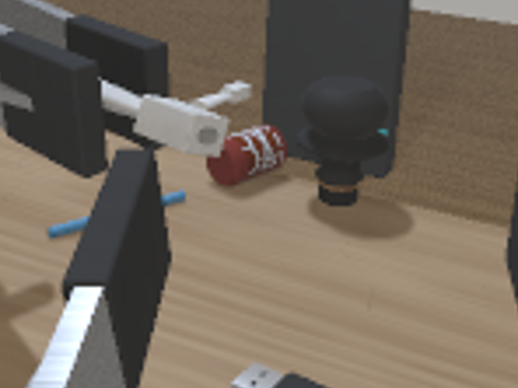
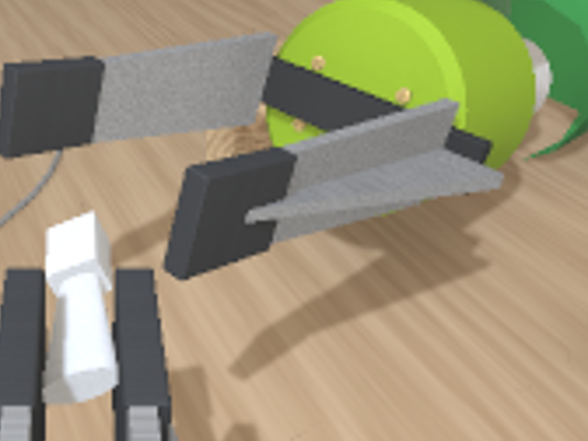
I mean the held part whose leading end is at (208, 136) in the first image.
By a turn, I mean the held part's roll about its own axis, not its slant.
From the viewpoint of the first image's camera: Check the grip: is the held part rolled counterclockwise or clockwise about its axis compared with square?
clockwise

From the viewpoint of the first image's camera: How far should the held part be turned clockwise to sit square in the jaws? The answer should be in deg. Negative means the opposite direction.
-24.8

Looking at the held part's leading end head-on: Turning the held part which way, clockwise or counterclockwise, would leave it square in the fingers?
counterclockwise
